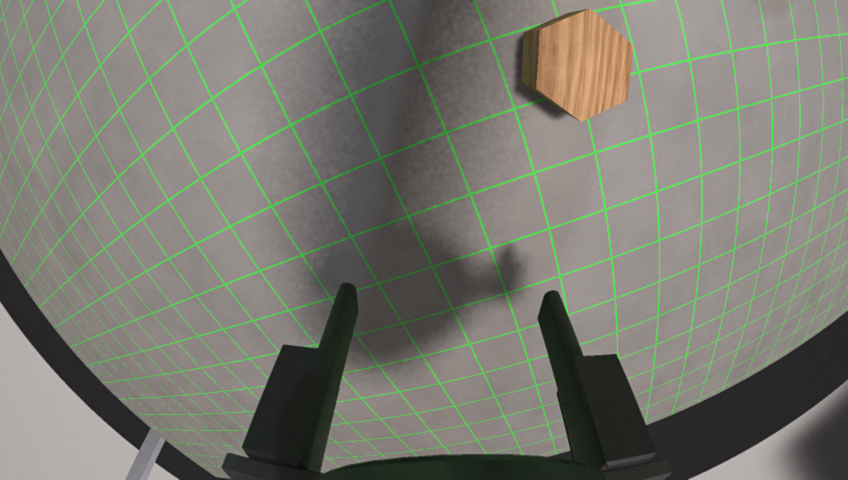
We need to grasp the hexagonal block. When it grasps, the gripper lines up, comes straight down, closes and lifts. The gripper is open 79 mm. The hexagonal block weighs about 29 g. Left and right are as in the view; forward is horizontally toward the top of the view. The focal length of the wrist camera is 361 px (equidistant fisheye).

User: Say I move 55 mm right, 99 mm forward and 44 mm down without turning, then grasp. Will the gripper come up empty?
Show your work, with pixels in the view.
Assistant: Open fingertips: [489, 49] and [648, 76]
Their height above the table: 19 mm
Way in: clear.
The fingers overlap it by 9 mm from their tips.
Width at the pads: 43 mm
Once gripped, the pads press on it head-on.
Weight: about 29 g
Center of mass: [575, 63], 1 mm horizontally from the middle of where it's gripped
The pads can hold that.
Answer: No.
